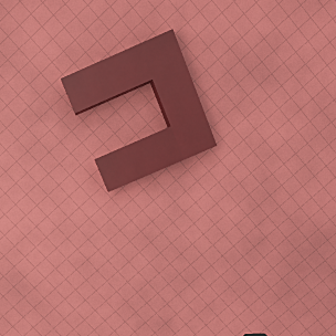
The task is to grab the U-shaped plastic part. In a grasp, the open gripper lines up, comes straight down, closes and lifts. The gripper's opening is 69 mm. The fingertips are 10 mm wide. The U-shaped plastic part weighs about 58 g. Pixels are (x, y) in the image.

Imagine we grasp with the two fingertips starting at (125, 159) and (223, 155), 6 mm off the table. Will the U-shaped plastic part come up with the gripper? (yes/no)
no
